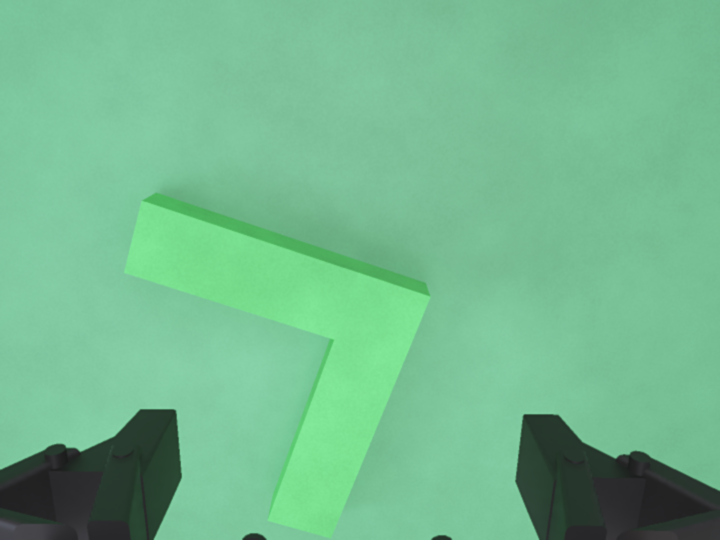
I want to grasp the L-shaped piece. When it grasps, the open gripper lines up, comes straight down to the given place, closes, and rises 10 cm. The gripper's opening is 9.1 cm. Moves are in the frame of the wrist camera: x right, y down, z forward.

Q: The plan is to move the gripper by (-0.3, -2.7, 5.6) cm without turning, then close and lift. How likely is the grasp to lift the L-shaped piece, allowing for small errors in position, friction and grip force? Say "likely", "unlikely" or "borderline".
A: borderline

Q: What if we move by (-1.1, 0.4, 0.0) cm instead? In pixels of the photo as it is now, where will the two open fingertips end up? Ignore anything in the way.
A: (138, 458) and (478, 462)

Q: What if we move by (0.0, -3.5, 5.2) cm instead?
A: (223, 302) and (480, 306)

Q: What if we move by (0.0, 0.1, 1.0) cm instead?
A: (189, 438) and (509, 442)

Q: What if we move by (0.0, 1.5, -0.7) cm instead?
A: (171, 513) and (525, 516)

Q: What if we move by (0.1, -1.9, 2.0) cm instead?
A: (204, 363) and (506, 367)

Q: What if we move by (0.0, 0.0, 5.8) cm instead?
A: (227, 398) and (476, 402)

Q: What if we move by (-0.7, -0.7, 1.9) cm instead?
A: (173, 403) and (477, 407)
